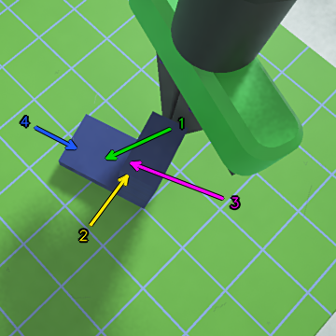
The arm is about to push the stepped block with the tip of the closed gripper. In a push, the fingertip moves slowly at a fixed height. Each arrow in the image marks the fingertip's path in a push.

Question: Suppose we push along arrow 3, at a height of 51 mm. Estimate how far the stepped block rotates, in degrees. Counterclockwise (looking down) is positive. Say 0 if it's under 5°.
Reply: -17
